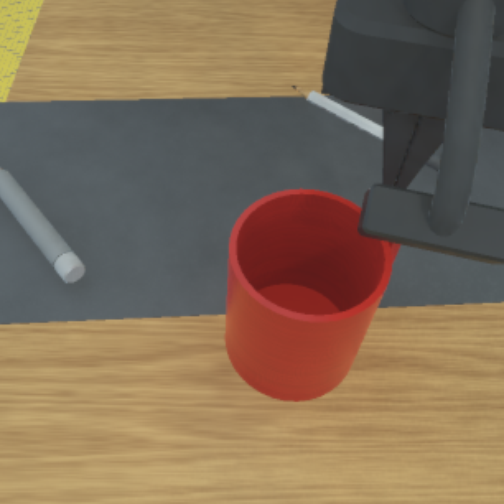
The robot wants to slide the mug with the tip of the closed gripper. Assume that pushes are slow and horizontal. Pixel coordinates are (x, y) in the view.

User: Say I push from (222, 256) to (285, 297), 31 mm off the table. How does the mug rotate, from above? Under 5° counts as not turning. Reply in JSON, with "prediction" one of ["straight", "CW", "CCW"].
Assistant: {"prediction": "straight"}

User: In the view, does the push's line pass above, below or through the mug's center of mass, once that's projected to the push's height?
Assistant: Through it

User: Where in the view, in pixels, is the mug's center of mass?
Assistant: (306, 300)
